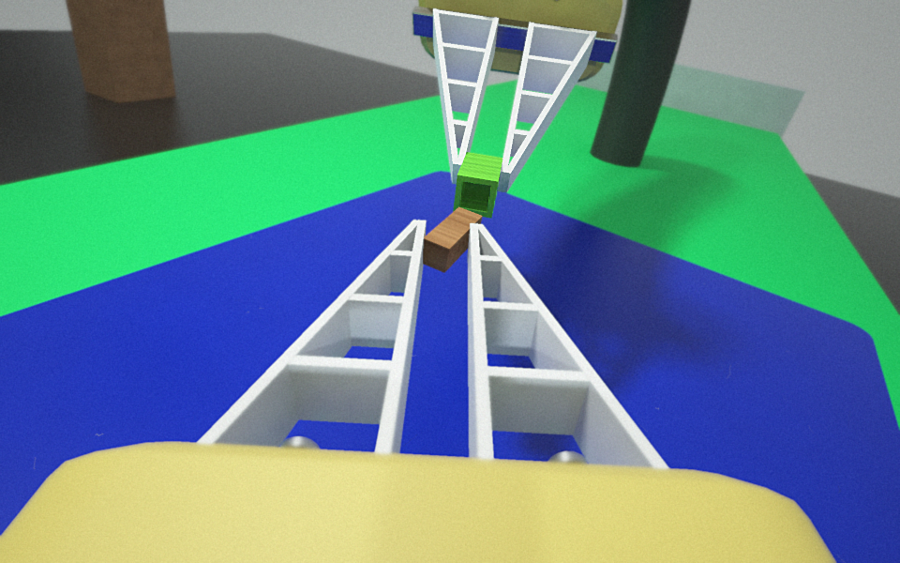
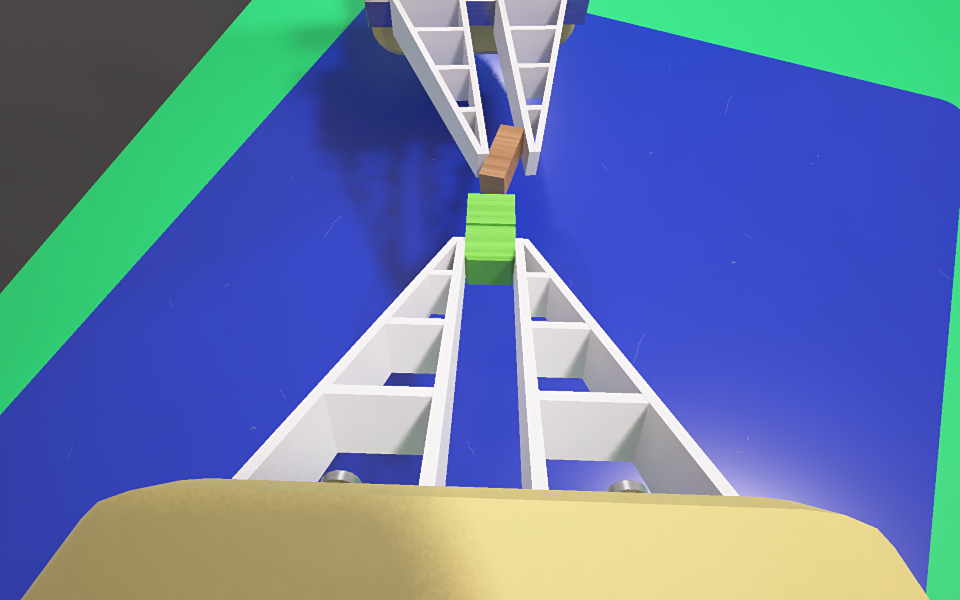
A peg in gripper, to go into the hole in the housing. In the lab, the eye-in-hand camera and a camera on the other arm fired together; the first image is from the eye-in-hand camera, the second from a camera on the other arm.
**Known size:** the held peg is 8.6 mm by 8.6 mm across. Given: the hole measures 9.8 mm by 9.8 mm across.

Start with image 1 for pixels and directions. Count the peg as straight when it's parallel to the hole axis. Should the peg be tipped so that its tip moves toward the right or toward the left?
Its tip should move toward the left.
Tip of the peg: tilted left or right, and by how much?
Right by 16°
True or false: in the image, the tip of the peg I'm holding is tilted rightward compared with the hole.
True
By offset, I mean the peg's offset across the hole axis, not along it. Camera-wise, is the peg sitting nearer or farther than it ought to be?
farther
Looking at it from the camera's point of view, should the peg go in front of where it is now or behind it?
front
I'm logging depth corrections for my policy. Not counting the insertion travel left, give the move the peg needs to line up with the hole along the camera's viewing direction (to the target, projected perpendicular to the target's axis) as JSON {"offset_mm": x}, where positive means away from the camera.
{"offset_mm": -3}
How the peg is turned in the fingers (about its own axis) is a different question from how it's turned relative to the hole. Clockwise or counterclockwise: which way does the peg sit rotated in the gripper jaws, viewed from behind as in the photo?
Clockwise
